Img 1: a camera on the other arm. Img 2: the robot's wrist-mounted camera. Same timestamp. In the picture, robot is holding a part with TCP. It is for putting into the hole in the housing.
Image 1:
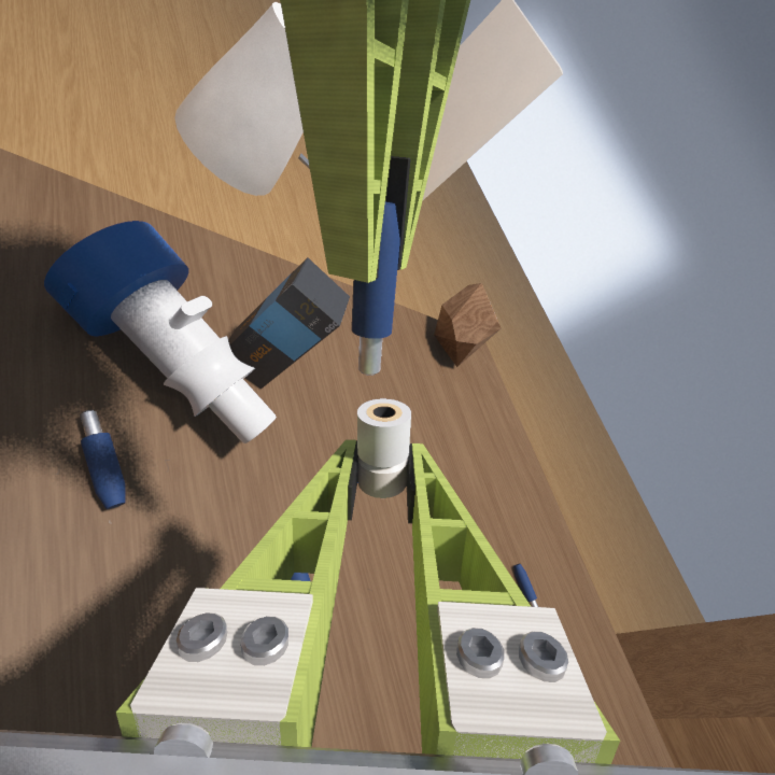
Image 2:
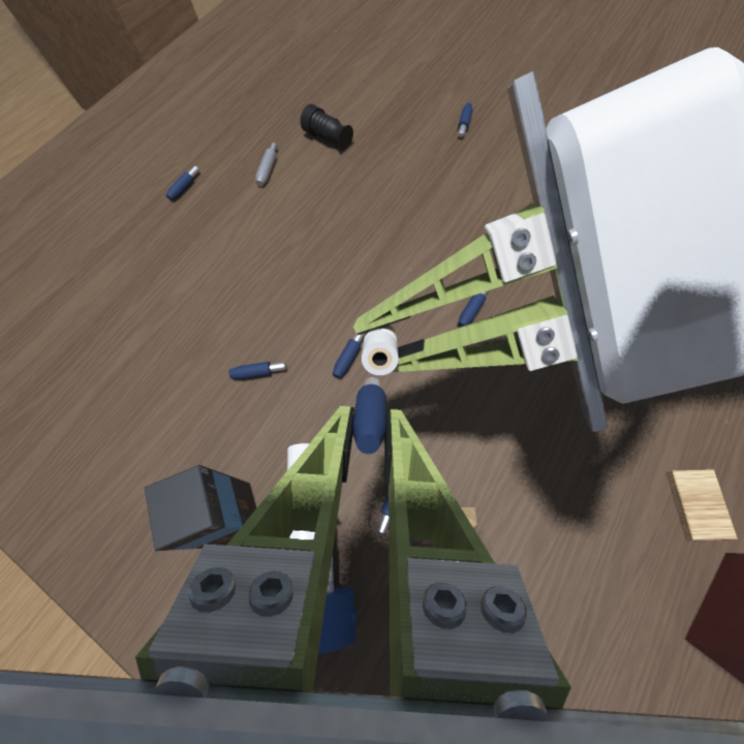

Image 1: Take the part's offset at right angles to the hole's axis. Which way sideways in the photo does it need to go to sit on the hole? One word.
right
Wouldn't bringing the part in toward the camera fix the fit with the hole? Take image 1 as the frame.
Yes
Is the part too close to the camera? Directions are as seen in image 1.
No.
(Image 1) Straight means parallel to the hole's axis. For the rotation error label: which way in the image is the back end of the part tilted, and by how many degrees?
Right, 3°
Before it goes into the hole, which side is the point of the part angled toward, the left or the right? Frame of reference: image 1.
It's angled toward the left.
